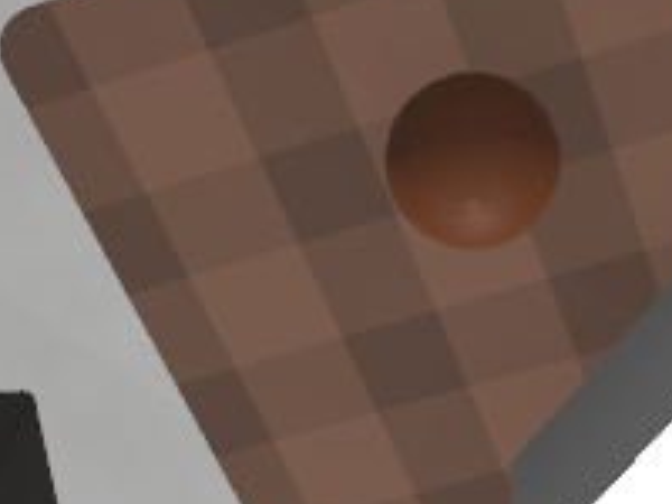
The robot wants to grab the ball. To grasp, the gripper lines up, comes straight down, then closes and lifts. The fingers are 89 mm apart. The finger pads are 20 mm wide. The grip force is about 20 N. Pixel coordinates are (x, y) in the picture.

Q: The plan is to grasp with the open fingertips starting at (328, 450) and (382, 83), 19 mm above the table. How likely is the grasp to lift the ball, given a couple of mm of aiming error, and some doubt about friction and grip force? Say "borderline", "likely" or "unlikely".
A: unlikely
